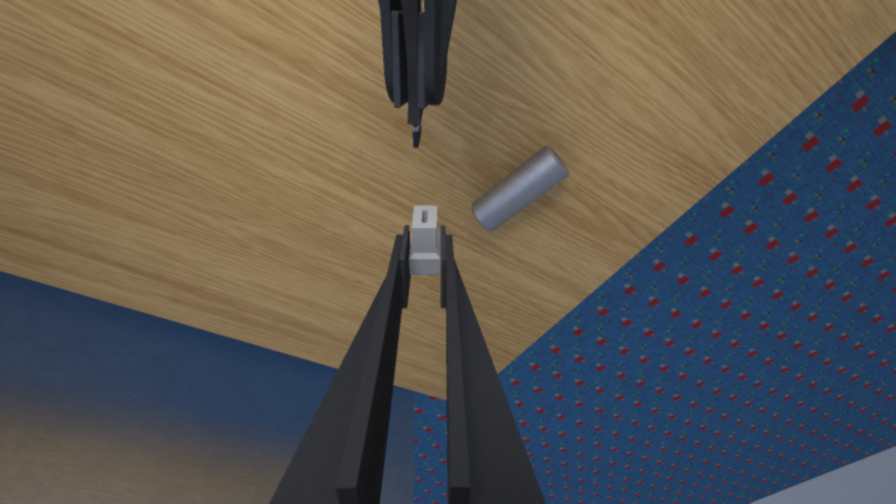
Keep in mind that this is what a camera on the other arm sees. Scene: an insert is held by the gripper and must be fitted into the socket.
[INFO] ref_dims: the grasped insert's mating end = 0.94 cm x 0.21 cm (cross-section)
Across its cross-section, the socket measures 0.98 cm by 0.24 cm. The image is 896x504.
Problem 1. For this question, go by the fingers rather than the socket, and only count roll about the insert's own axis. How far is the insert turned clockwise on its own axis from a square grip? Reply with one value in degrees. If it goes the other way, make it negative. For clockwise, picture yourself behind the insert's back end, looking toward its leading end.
-5
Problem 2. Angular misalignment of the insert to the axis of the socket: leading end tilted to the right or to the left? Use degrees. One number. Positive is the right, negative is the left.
0
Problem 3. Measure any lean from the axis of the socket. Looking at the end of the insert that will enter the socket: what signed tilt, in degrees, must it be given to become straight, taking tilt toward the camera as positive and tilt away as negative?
16°
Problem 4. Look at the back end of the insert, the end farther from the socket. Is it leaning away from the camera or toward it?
Toward it
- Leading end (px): (417, 140)
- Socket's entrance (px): (424, 216)
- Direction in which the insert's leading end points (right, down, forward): [-0.03, 0.60, 0.80]
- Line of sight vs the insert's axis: 52°
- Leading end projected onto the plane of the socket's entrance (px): (420, 217)
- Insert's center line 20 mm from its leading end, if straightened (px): (415, 81)
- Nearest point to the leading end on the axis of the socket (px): (422, 139)
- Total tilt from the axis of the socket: 16°
